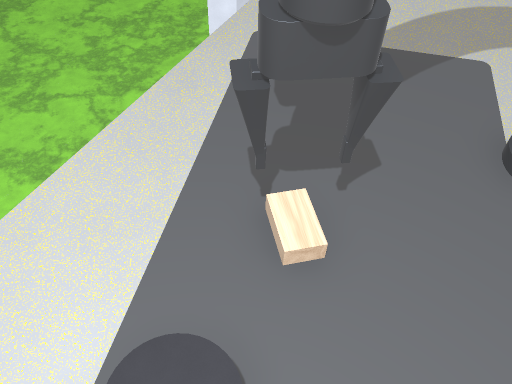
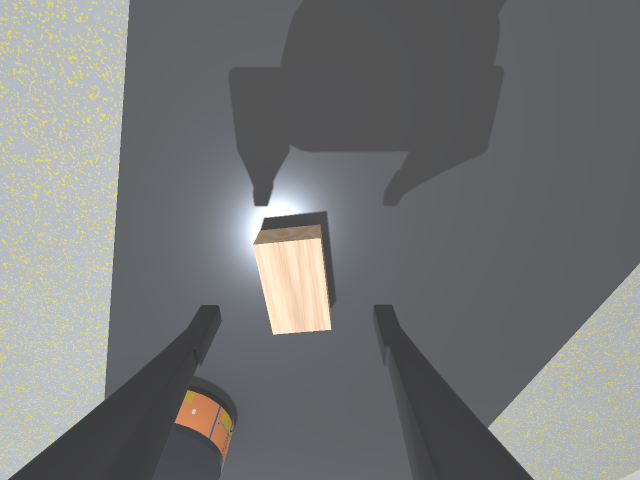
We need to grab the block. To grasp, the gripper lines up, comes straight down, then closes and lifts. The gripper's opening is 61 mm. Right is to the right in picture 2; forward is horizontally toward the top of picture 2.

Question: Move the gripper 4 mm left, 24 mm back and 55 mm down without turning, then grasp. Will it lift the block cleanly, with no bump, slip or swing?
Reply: Yes.

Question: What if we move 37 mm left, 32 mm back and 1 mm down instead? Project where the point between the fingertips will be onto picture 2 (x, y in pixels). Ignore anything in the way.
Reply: [216, 369]

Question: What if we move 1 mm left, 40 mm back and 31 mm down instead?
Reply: [302, 335]

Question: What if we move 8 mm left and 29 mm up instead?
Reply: [265, 372]

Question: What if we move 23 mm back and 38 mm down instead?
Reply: [303, 301]
